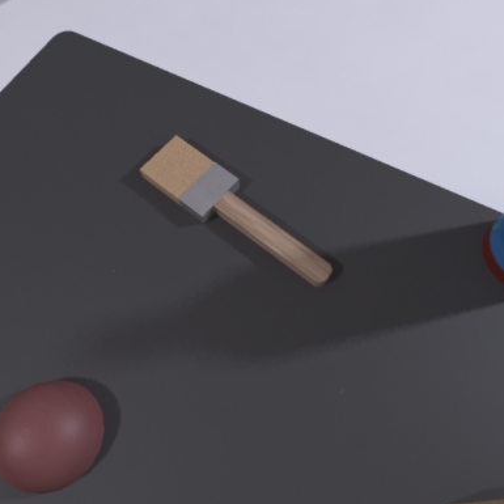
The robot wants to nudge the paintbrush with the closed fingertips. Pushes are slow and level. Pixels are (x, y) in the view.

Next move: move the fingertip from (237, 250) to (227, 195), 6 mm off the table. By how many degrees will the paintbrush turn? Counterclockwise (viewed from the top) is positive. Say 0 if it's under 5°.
11
